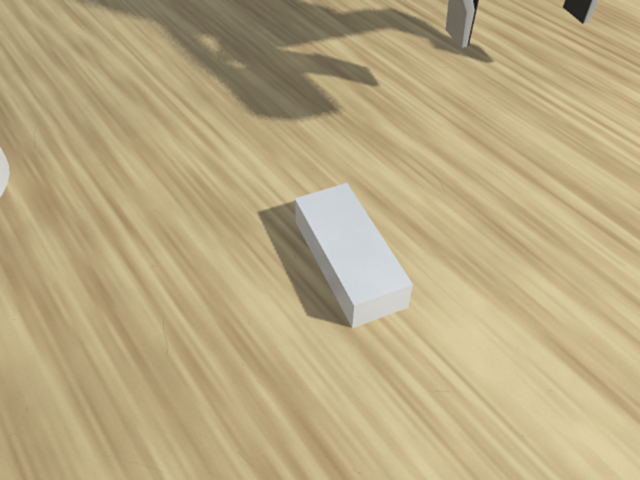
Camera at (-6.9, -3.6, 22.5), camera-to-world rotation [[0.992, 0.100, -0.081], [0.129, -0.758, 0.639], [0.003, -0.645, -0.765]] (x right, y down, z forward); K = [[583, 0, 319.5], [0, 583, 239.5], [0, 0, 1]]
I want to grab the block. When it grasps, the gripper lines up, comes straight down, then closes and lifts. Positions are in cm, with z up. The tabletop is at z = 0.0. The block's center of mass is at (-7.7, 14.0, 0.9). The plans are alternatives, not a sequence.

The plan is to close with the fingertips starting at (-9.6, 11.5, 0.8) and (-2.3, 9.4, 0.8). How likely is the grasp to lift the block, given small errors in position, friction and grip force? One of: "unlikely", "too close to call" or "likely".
unlikely

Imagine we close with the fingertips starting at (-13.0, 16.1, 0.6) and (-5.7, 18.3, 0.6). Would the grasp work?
Yes.

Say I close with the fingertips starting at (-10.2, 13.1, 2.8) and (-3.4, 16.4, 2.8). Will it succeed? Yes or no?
No

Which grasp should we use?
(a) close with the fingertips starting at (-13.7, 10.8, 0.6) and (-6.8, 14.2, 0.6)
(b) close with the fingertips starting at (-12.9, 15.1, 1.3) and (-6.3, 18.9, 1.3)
(b)

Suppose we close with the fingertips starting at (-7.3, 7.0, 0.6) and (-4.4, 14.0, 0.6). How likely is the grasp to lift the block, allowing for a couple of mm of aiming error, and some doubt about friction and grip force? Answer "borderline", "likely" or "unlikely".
unlikely
